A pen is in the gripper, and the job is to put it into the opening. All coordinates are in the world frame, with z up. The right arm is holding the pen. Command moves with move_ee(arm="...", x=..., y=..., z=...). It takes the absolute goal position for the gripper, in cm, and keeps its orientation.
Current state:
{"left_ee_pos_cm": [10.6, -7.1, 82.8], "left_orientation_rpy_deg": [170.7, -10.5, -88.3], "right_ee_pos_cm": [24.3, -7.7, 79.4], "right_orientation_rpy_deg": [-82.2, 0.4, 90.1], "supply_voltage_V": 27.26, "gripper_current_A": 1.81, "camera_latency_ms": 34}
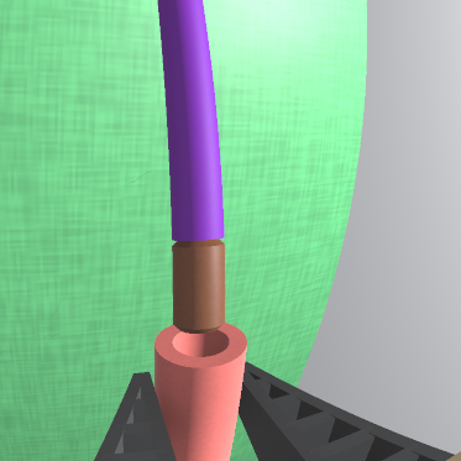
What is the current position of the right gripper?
[24.3, -7.7, 79.4]
